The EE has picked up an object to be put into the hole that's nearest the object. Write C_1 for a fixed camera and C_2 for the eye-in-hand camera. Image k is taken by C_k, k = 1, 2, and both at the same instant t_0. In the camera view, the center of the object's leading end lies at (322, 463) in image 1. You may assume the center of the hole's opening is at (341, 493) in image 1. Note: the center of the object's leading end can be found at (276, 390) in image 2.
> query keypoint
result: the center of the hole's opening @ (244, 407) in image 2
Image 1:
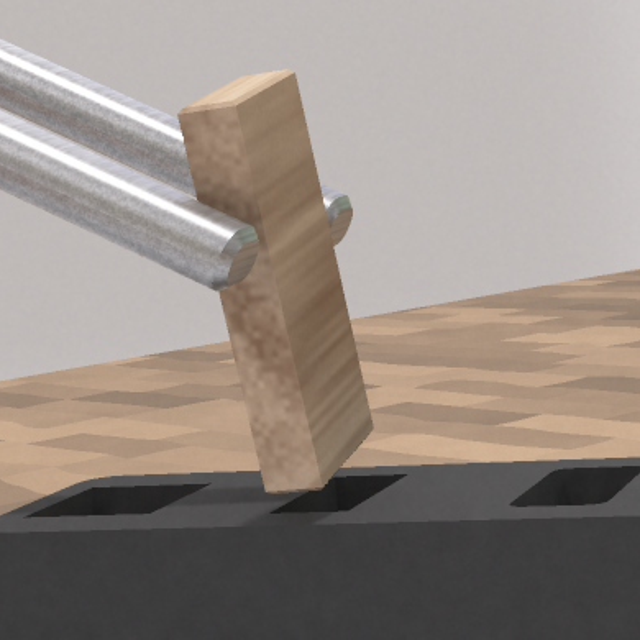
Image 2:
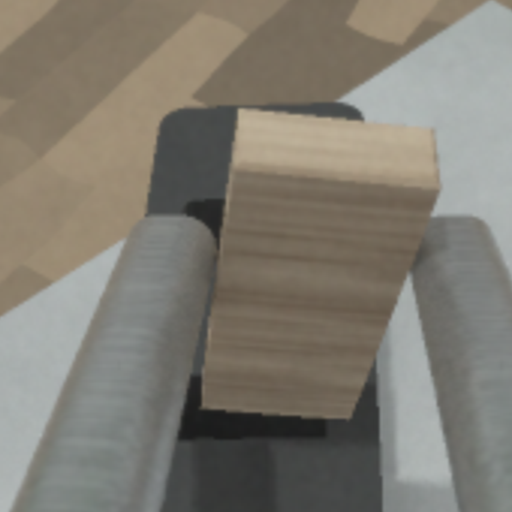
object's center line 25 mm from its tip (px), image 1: (287, 310)
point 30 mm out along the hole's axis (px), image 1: (323, 304)
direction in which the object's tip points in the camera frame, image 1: [0.19, 0.96, 0.19]
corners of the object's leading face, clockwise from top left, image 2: (208, 363), (344, 374), (344, 417), (205, 406)
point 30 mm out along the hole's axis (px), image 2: (223, 302)
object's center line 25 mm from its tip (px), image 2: (297, 308)
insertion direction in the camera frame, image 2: [0.05, 0.78, 0.63]
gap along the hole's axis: 5.9 mm
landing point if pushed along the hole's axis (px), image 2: (278, 408)
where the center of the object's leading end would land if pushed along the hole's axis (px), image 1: (325, 501)
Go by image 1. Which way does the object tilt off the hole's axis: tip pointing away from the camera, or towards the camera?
away
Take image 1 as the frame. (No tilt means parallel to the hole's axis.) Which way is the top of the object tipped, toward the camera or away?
toward
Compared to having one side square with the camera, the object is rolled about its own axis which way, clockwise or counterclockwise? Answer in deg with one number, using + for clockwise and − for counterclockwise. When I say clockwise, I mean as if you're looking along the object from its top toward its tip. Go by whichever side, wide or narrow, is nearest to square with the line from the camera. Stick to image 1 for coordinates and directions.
25.1
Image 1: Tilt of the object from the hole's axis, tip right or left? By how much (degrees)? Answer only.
7.0° right
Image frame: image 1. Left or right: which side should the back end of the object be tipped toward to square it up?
Right
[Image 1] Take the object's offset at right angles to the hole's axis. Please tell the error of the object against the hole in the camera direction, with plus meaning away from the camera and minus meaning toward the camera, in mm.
-5.1 mm
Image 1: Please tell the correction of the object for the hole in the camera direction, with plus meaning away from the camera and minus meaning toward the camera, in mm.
+5.1 mm
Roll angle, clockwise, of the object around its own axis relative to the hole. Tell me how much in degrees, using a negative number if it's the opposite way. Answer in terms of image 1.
0.0
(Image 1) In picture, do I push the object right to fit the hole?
Yes
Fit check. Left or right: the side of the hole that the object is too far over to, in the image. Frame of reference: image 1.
Left
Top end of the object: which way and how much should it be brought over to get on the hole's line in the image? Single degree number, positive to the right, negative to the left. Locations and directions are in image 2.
-10.5°
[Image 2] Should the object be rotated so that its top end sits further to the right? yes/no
no
